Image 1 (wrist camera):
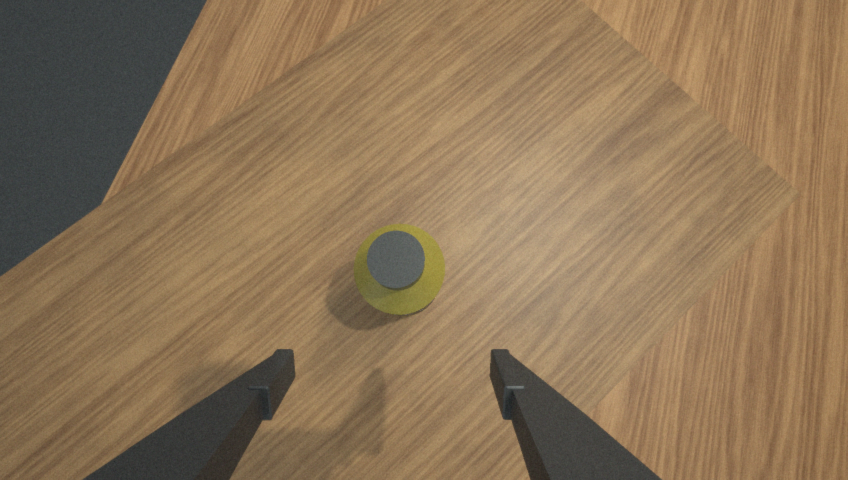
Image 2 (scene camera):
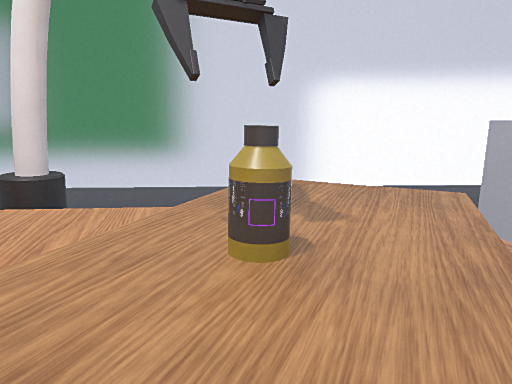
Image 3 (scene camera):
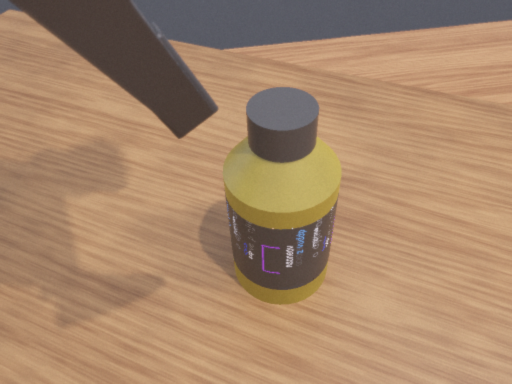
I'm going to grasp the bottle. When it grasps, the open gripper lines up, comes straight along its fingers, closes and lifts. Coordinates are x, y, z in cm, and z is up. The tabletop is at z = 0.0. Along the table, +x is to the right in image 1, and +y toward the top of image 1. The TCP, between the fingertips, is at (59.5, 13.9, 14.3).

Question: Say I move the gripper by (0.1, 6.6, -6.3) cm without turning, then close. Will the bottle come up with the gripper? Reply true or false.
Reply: false

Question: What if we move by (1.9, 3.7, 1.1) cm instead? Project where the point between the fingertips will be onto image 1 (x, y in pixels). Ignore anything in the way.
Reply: (445, 255)

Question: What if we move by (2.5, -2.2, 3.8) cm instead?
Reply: (481, 469)

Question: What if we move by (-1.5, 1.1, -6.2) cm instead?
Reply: (374, 328)

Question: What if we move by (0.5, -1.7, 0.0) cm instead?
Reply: (406, 413)
